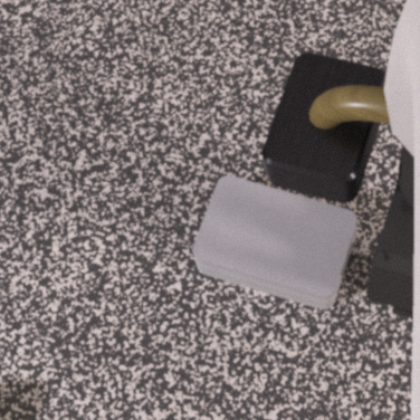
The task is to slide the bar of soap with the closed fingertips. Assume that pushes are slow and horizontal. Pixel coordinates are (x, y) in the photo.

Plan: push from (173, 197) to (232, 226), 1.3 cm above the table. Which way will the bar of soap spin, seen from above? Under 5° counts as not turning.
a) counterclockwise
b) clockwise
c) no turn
c
